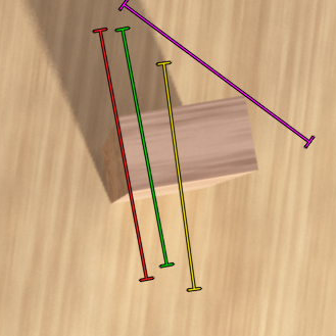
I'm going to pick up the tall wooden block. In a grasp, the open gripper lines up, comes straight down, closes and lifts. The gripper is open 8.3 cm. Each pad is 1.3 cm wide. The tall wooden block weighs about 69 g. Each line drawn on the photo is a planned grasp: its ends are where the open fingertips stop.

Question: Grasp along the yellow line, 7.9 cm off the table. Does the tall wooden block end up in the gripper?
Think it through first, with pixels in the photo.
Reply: Open fingertips: (163, 63) and (194, 289)
Way in: clear.
The fingers overlap it by 2.6 cm from their tips.
Width at the pads: 2.7 cm
Once gripped, the pads press on it head-on.
Weight: about 69 g
Center of mass: (167, 157), 0.1 cm horizontally from the middle of where it's gripped
The pads can hold that.
Answer: Yes.
